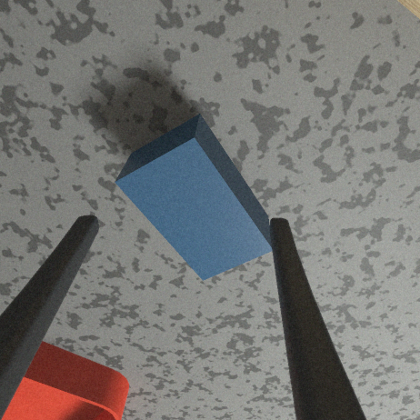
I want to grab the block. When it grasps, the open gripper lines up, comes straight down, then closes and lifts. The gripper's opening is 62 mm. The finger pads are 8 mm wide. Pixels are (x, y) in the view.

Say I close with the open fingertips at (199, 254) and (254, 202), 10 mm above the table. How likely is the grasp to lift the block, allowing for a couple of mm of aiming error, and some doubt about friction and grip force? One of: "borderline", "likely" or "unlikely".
borderline
